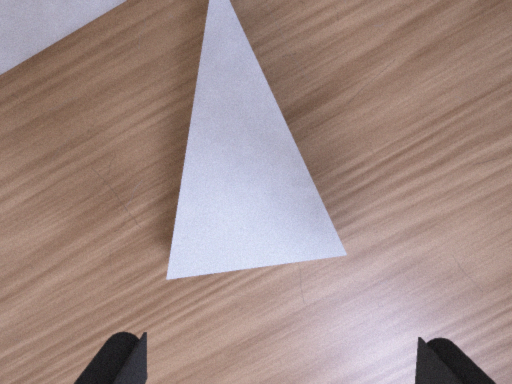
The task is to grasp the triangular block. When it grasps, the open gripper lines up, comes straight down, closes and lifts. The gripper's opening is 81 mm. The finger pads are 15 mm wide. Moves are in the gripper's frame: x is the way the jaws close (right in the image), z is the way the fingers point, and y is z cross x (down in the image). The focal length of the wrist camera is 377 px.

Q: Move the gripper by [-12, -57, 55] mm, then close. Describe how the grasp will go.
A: It's held firmly, and lifts cleanly.
